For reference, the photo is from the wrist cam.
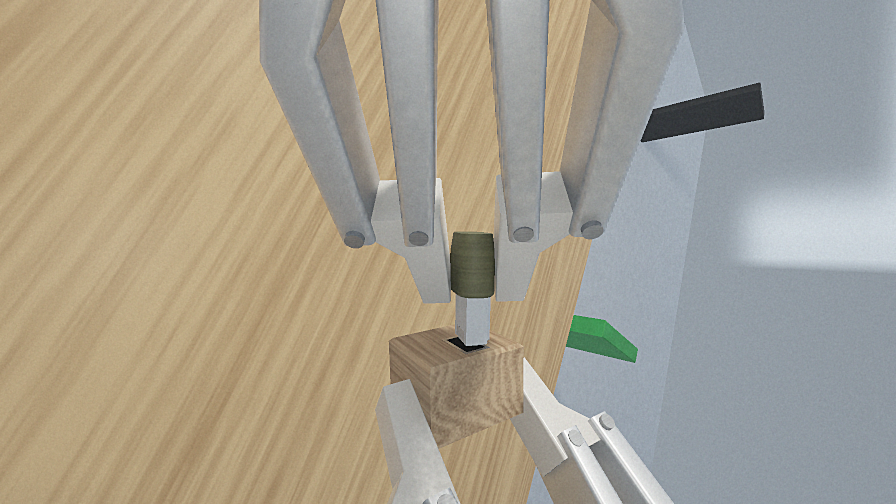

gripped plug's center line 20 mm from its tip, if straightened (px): (469, 276)
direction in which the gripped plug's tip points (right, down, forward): [-0.01, 0.99, 0.10]
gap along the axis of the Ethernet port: 1.6 mm
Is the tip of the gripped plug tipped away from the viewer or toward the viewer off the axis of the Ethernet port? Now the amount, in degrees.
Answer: 1.2° toward
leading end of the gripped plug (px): (470, 339)
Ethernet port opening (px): (465, 343)
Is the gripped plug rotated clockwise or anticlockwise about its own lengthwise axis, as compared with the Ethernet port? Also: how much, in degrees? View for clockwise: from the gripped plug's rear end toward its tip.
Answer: 16.3° clockwise
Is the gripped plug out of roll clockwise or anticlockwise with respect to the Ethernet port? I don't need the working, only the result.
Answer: clockwise
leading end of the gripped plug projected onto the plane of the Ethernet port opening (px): (470, 343)
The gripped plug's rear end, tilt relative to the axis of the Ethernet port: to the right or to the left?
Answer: right
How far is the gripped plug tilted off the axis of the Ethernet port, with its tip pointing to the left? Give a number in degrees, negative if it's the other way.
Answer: +1.8
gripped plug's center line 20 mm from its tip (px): (471, 276)
